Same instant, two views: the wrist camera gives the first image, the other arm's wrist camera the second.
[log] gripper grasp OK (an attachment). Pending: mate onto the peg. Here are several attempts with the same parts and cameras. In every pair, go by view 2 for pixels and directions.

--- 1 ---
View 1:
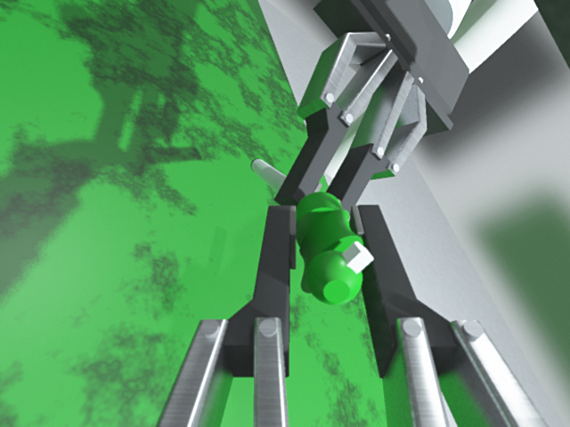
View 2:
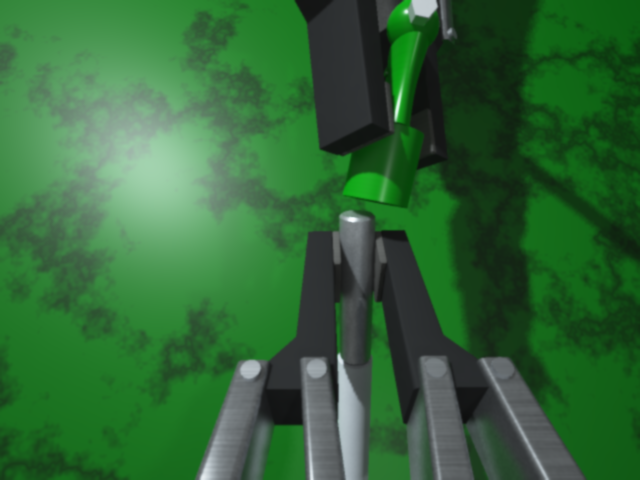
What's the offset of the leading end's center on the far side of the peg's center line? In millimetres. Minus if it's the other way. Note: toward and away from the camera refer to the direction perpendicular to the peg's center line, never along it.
0.8
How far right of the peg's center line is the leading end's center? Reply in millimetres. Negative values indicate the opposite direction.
5.6
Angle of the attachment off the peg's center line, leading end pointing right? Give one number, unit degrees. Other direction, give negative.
-11
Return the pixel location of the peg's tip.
[357, 213]
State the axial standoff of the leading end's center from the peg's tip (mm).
3.9

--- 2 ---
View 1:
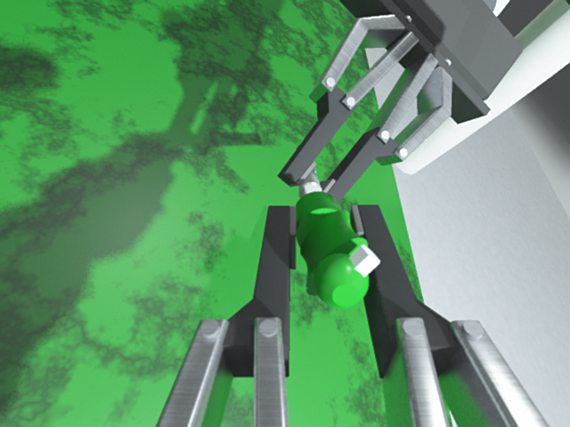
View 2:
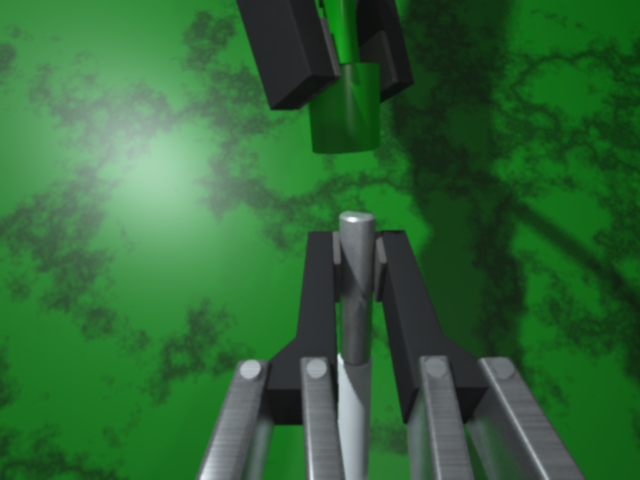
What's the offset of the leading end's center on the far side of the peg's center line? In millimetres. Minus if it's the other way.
1.0
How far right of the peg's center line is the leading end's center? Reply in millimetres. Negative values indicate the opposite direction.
-3.9
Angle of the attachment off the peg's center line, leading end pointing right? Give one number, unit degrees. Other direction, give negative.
3
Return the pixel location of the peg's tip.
[357, 213]
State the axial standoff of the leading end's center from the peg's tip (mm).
21.0

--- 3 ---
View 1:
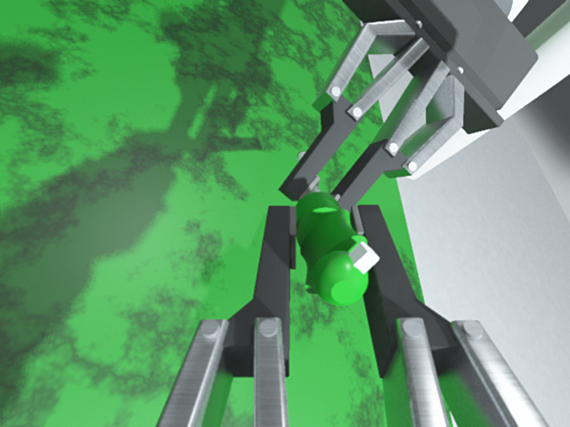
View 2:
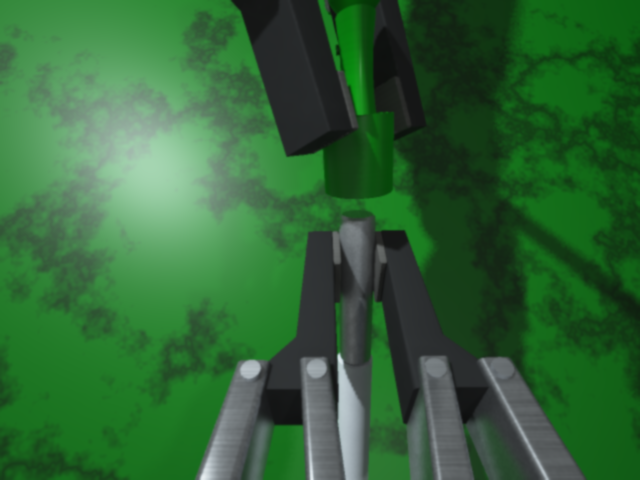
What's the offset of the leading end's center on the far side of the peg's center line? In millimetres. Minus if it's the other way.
-1.6
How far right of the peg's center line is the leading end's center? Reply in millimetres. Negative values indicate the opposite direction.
0.2
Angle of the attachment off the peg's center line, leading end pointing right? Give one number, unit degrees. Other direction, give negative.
2
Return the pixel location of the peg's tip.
[357, 213]
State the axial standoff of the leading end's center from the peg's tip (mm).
8.2

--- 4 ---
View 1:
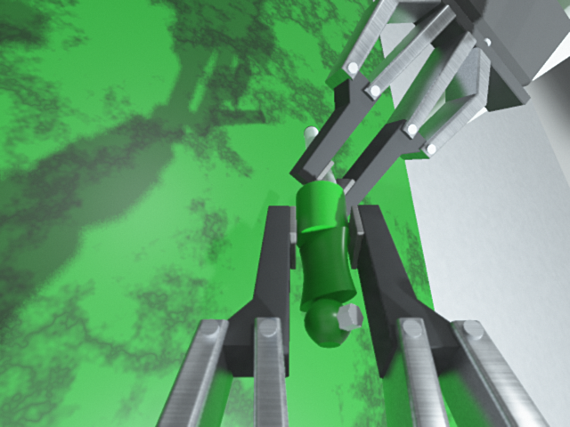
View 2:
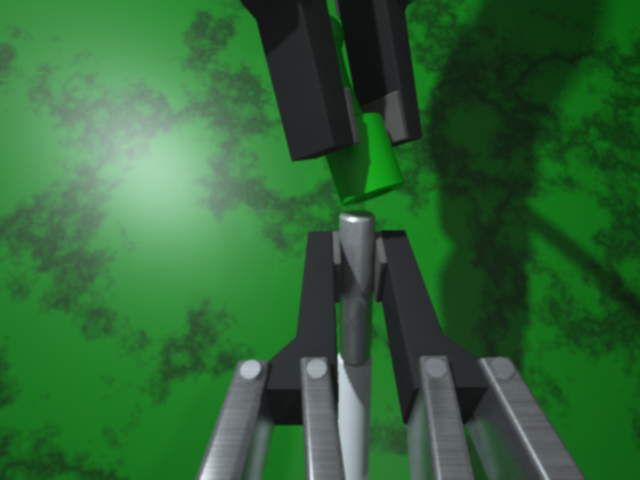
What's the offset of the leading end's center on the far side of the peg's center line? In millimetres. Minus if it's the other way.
1.2
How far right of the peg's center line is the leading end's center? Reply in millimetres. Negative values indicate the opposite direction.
5.0
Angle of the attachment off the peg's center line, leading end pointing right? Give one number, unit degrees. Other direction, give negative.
20
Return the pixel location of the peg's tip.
[357, 213]
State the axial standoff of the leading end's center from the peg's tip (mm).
6.1
